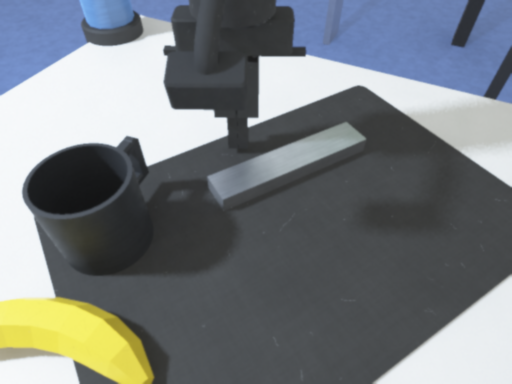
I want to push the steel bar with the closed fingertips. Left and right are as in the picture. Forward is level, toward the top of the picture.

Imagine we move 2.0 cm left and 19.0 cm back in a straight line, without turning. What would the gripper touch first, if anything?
The steel bar
